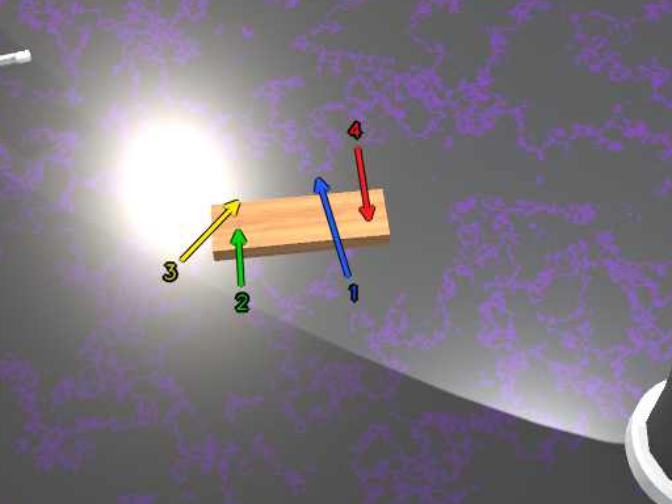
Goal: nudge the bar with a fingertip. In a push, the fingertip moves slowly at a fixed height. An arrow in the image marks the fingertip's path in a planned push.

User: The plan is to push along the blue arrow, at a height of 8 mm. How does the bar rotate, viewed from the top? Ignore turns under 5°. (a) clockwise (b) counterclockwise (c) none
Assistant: b
